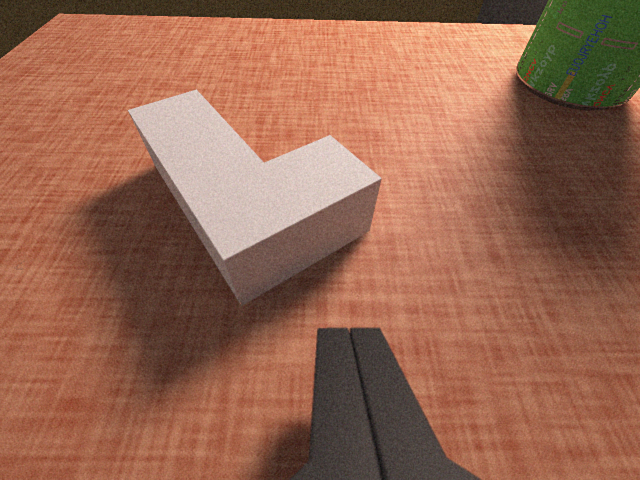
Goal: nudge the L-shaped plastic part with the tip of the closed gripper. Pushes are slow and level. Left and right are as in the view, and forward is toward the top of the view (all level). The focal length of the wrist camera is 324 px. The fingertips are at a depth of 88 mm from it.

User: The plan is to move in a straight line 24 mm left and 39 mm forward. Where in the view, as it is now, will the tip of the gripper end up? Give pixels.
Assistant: (271, 236)

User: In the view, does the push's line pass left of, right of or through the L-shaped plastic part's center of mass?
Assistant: Through it

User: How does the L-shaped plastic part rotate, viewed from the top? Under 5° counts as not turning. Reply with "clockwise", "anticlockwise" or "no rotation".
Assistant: no rotation

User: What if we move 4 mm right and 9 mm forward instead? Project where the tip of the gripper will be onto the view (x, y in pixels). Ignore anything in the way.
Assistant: (361, 319)

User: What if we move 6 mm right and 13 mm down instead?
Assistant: (362, 365)

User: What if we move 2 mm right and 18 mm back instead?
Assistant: (359, 426)

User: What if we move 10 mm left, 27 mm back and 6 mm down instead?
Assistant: (309, 477)
